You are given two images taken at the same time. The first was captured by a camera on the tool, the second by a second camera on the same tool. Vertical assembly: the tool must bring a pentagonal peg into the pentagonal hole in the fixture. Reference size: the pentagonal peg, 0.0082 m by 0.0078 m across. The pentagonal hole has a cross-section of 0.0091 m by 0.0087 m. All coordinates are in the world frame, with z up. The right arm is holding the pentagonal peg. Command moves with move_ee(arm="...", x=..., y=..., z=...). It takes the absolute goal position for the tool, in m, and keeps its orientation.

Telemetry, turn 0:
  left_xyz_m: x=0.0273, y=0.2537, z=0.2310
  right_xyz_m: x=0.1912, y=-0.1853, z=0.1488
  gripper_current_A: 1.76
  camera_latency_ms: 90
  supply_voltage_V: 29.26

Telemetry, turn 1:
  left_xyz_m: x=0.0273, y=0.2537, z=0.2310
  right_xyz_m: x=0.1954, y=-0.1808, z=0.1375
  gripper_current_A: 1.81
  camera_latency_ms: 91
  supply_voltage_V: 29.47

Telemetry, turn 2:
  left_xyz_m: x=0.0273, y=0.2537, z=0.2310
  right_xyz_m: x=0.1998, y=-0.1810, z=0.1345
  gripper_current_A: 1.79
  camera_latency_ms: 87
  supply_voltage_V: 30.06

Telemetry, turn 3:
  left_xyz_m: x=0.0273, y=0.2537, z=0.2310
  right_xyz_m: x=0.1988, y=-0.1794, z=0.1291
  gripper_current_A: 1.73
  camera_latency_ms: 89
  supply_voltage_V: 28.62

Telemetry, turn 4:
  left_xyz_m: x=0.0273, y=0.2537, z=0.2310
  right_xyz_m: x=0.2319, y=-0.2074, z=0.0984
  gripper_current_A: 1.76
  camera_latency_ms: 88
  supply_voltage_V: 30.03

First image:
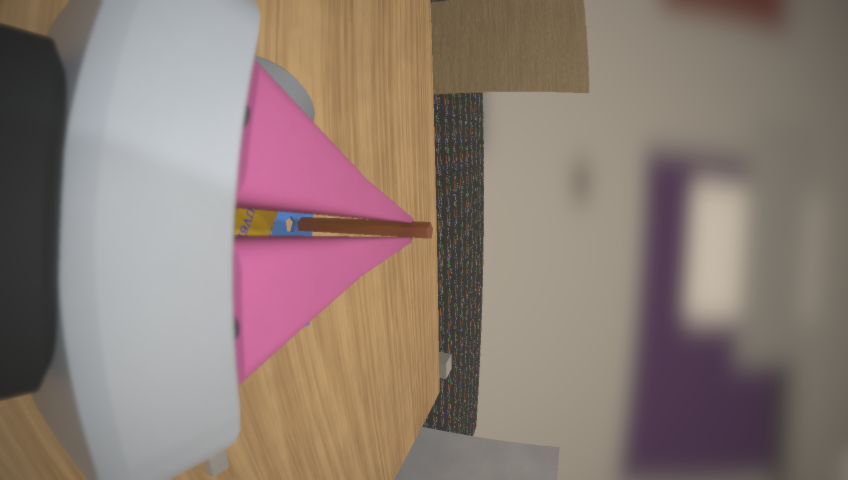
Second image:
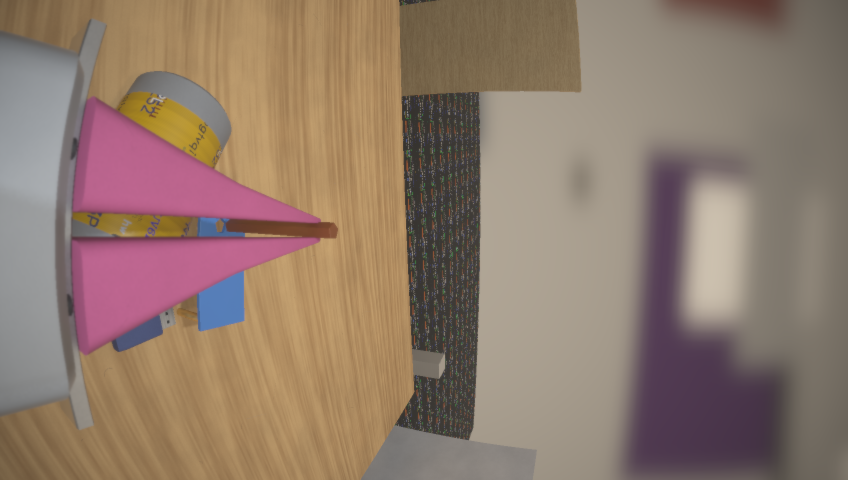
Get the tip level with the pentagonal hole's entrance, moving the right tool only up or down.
move_ee(arm="right", x=0.2319, y=-0.2074, z=0.0935)

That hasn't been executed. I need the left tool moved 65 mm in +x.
move_ee(arm="left", x=0.0923, y=0.2537, z=0.2310)
